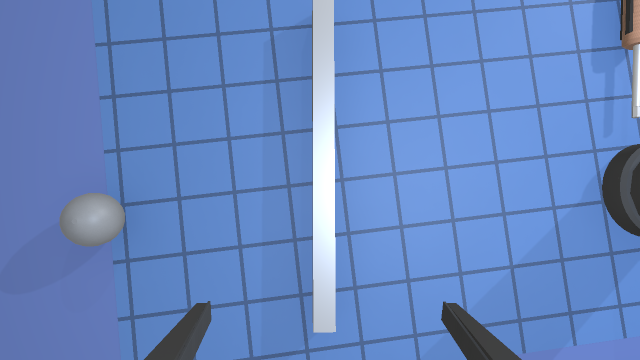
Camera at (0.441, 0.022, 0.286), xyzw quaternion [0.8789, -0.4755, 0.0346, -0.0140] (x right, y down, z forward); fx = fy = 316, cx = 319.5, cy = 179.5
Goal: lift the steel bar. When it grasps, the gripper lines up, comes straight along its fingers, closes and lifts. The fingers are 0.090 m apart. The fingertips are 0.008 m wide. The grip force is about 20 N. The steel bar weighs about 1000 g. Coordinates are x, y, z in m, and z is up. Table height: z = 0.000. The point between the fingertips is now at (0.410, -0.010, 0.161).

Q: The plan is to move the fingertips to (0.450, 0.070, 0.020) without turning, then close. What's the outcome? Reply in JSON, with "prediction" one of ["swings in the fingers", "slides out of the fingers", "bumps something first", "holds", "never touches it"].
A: {"prediction": "bumps something first"}

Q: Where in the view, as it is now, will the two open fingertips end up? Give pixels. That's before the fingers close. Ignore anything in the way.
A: (208, 156) and (316, 159)

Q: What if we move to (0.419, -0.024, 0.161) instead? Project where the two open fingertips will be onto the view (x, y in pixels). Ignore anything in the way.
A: (255, 309) and (483, 309)

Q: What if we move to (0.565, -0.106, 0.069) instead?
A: (487, 149) and (608, 152)

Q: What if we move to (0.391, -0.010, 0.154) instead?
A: (189, 345) and (411, 344)

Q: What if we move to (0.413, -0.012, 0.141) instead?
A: (232, 291) and (430, 291)

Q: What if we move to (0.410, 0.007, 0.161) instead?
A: (174, 286) and (406, 287)

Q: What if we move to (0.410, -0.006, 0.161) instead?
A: (204, 305) and (435, 306)
